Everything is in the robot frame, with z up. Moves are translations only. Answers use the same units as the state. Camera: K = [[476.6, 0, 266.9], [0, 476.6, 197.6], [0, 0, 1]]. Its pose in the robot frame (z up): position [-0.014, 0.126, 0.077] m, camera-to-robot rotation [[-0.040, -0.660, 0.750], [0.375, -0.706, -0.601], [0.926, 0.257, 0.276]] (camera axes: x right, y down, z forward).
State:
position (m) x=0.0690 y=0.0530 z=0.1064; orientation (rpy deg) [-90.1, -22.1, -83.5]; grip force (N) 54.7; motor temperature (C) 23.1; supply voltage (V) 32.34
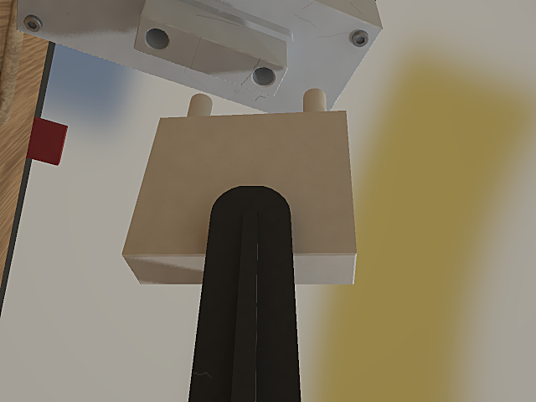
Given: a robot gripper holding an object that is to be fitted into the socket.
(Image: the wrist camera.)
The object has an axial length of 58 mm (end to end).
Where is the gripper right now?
x=0.0690 y=0.0530 z=0.1064
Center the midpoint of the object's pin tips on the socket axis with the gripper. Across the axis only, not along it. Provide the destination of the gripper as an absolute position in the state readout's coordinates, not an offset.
x=0.0690 y=0.0528 z=0.0914
